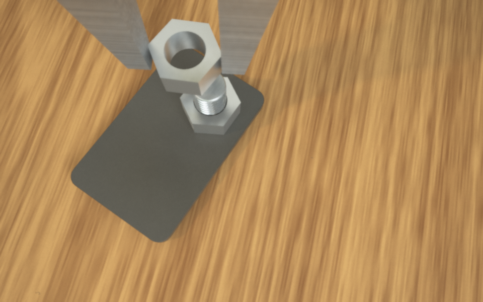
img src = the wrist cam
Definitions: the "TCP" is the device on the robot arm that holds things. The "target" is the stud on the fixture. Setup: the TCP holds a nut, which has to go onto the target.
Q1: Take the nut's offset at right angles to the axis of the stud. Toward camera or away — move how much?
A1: 5 mm toward the camera.
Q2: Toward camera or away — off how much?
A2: 5 mm away from the camera.
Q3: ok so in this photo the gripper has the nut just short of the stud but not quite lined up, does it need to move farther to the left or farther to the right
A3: farther to the right
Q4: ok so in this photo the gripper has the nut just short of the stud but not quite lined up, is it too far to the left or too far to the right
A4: too far to the left
